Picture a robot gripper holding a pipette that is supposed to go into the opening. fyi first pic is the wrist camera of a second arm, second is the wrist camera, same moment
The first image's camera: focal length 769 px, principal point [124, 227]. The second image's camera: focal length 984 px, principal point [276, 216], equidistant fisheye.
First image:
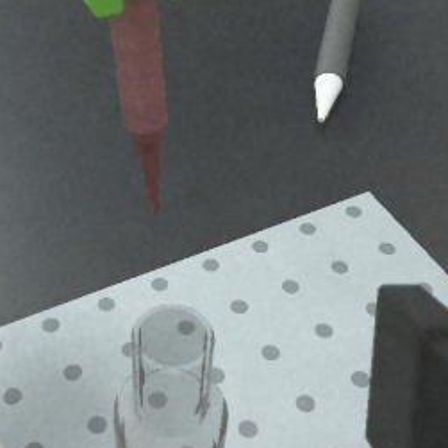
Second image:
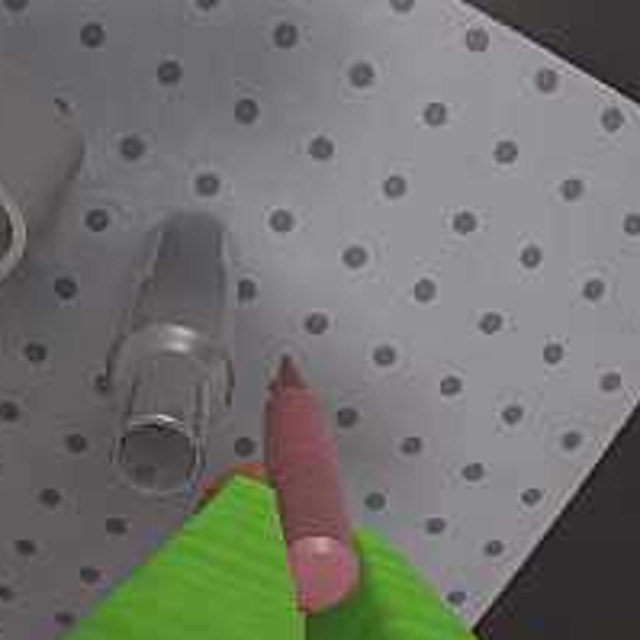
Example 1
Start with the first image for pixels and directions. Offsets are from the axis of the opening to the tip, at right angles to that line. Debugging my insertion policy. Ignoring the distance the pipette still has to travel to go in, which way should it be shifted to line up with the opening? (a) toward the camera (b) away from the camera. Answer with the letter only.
a

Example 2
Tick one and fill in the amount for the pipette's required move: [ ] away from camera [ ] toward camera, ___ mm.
Toward camera, 28 mm

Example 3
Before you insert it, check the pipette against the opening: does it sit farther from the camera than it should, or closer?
Farther

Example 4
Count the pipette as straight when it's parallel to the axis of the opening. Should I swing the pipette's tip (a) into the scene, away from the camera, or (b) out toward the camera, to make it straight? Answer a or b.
a

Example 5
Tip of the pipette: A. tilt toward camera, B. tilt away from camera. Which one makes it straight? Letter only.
B

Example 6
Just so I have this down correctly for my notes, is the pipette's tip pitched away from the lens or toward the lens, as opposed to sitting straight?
Toward

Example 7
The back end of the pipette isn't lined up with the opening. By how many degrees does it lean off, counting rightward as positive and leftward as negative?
-5°

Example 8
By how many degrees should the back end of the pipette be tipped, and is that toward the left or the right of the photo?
5°, toward the right.

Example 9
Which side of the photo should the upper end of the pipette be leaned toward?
The right.

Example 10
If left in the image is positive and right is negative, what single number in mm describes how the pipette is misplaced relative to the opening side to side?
+4 mm

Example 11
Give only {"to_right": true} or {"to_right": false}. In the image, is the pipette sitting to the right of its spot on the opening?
{"to_right": false}

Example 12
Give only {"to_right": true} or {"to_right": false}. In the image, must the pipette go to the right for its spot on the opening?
{"to_right": true}
